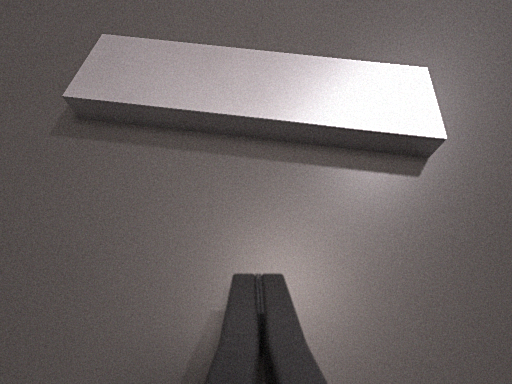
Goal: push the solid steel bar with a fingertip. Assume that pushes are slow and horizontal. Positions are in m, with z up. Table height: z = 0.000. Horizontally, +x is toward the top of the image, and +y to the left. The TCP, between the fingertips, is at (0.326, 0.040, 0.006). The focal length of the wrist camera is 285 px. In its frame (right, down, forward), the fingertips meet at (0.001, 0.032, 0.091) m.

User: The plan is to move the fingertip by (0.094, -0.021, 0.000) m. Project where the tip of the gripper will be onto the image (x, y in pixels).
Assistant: (300, 90)

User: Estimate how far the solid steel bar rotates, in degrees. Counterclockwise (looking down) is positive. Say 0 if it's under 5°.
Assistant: 21

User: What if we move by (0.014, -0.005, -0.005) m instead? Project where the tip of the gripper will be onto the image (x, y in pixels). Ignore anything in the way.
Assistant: (271, 256)

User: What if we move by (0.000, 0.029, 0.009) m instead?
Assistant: (159, 286)

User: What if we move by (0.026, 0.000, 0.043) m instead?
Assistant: (264, 144)

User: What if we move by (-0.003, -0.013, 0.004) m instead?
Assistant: (300, 302)
